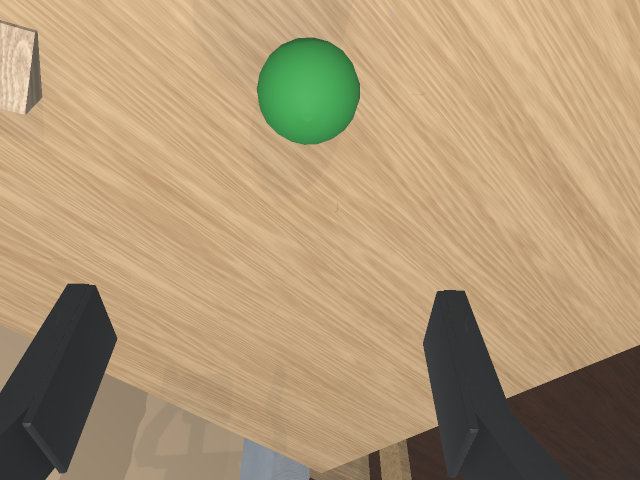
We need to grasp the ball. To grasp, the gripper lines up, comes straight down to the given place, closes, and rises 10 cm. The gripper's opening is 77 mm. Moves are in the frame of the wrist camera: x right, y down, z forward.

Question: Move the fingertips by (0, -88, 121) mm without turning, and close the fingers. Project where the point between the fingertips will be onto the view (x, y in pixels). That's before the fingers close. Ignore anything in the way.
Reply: (295, 96)

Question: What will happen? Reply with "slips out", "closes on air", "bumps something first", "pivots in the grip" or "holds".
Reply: holds
